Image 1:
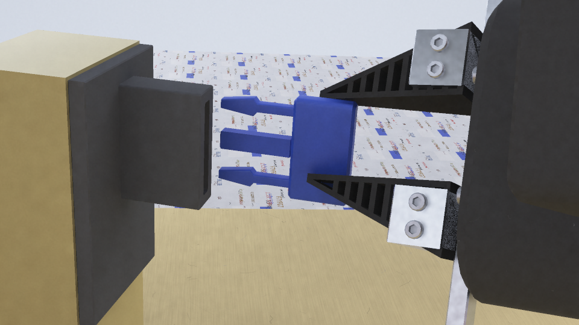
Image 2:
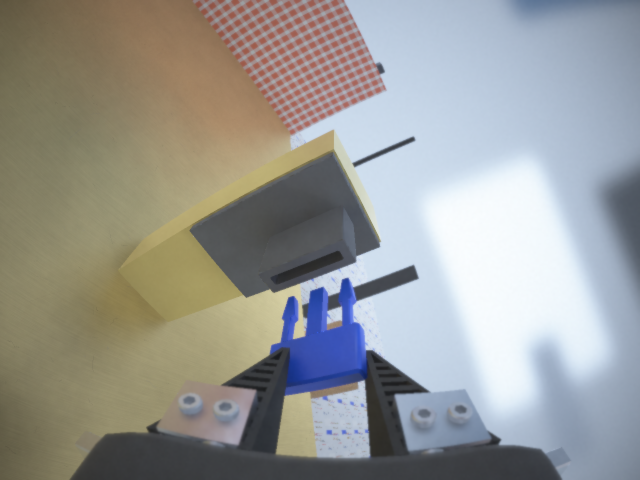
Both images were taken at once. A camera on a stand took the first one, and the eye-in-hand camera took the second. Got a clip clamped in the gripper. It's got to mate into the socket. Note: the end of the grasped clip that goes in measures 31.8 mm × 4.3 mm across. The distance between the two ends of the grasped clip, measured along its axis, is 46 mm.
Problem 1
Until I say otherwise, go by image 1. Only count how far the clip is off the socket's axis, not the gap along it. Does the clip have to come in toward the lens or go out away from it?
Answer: in

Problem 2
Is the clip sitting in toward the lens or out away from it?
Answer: out

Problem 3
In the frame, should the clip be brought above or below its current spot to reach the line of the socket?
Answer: Below
